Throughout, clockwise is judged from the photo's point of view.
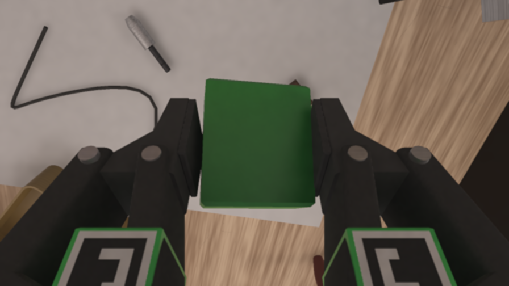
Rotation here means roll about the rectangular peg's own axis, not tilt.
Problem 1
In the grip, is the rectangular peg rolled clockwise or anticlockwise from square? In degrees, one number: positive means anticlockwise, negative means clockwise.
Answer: -10.8
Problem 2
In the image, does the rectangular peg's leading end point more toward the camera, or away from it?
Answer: Away
